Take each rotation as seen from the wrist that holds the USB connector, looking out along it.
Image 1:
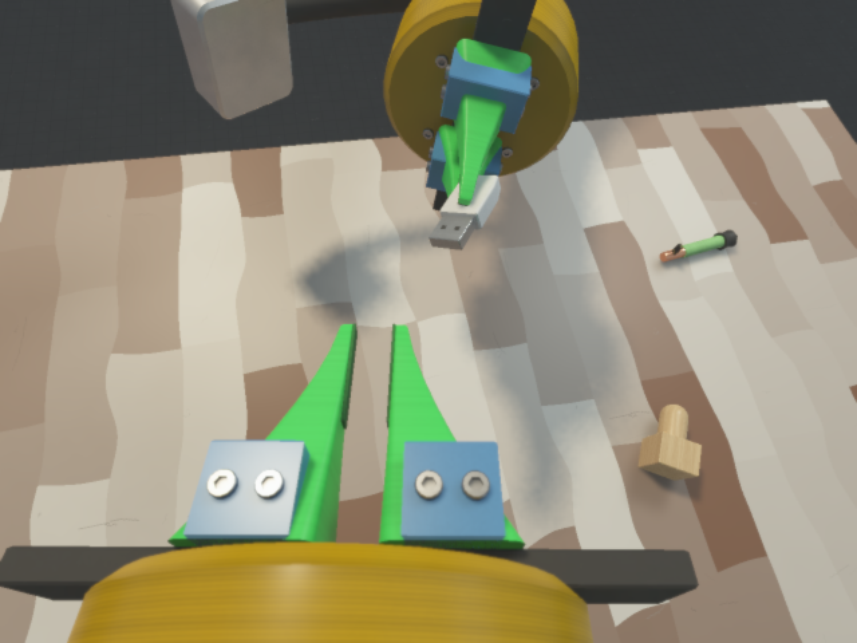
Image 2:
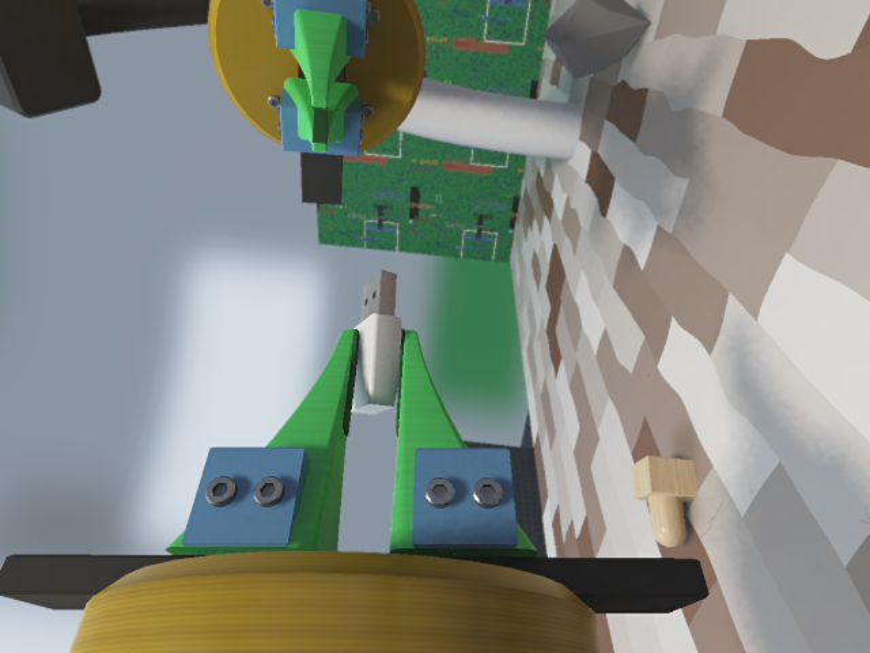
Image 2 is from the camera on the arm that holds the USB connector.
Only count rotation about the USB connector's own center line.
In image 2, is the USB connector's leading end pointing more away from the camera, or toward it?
away
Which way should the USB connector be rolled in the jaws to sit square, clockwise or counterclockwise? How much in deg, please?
counterclockwise, 29°
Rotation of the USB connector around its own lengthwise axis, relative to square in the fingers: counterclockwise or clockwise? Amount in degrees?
clockwise, 29°
